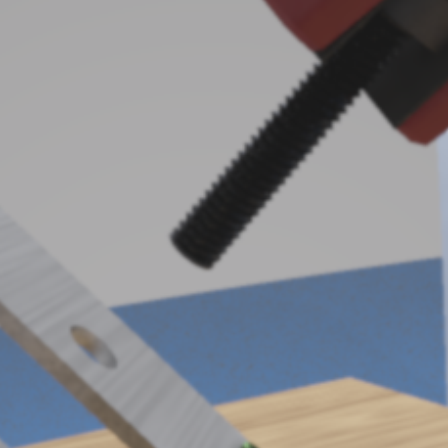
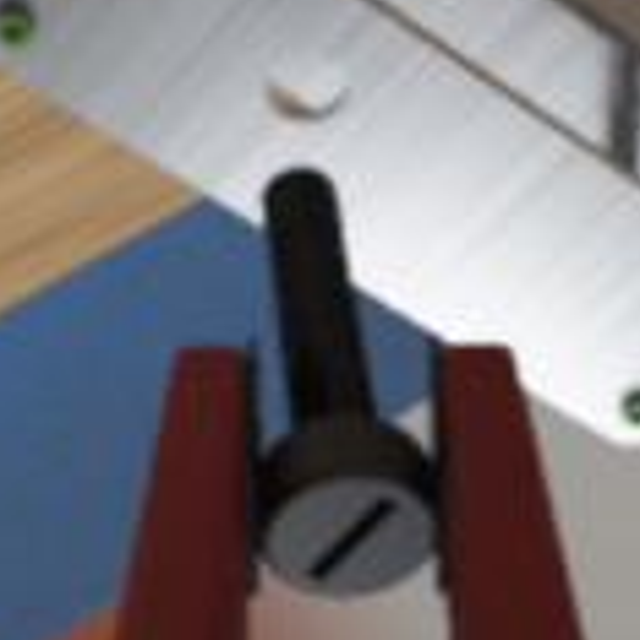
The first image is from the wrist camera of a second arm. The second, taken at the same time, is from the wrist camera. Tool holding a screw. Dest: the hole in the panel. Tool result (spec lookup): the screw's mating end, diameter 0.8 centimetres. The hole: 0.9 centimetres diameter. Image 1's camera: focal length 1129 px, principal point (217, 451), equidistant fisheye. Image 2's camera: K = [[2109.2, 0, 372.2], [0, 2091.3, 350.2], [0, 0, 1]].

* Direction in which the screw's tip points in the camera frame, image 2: [-0.11, -0.62, 0.78]
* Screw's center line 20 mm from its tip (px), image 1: (280, 145)
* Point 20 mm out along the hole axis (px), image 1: (185, 248)

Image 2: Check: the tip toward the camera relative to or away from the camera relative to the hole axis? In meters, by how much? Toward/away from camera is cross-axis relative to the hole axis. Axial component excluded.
Toward, 0.0006 m
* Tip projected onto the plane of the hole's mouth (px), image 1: (98, 351)

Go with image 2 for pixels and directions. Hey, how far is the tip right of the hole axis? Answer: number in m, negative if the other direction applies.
-0.0007

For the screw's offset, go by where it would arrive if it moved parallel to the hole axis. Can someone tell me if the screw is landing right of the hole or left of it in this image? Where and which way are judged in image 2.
It's landing left of it.
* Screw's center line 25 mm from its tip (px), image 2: (322, 349)
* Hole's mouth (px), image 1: (94, 347)
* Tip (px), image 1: (190, 252)
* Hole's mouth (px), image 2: (306, 89)

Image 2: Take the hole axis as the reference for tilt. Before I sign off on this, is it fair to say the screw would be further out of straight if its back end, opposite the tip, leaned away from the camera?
No
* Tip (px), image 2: (299, 196)
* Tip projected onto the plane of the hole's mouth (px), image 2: (300, 84)

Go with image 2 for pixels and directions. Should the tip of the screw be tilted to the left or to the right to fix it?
The tip should be tilted to the right.

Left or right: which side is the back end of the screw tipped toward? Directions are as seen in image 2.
Right
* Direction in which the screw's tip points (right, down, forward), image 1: [-0.62, 0.67, 0.42]
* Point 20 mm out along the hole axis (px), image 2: (306, 200)
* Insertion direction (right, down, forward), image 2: [-0.02, -0.66, 0.75]

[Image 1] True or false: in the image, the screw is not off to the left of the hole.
True

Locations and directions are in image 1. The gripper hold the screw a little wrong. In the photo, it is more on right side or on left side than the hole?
Right side
